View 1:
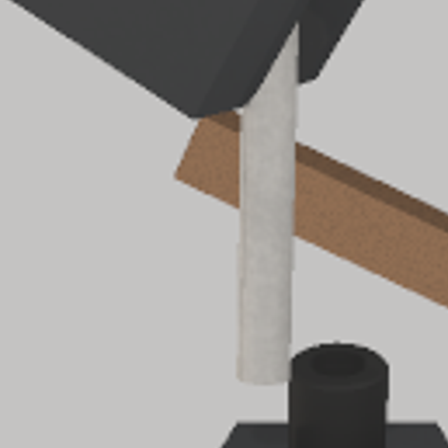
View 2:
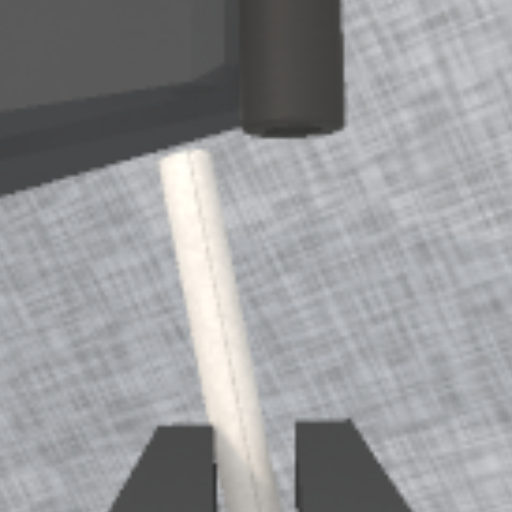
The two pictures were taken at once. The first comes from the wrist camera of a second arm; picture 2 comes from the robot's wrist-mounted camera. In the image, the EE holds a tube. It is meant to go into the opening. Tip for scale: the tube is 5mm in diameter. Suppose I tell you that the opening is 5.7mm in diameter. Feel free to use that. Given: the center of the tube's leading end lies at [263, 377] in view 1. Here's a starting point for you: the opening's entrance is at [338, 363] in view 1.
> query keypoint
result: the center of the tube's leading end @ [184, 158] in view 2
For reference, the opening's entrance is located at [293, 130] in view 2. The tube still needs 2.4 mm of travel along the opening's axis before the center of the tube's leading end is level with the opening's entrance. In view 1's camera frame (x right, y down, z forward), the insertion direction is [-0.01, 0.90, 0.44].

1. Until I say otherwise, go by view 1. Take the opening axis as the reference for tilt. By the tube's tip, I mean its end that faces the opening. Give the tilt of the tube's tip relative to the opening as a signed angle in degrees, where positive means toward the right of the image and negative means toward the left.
-1.6°

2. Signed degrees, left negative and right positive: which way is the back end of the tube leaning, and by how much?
+1.6°

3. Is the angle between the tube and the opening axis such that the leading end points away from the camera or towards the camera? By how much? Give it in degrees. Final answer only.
towards, 10.6°

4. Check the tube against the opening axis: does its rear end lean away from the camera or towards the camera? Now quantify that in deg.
away, 10.6°

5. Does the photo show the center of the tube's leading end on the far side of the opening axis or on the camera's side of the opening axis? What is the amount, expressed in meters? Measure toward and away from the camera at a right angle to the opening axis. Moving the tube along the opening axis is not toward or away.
camera's side, 0.008 m
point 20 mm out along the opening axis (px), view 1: [339, 172]
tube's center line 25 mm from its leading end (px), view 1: [268, 111]
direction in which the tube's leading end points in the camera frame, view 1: [-0.03, 0.96, 0.26]
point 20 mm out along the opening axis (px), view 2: [301, 342]
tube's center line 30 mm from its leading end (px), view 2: [245, 472]
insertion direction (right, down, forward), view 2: [-0.03, -1.00, 0.07]
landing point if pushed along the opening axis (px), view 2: [183, 133]
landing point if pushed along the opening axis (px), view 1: [263, 400]

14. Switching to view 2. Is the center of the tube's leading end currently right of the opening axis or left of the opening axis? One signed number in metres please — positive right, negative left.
-0.010

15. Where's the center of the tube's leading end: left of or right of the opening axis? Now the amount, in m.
left, 0.010 m

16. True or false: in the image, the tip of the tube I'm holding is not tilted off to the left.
False
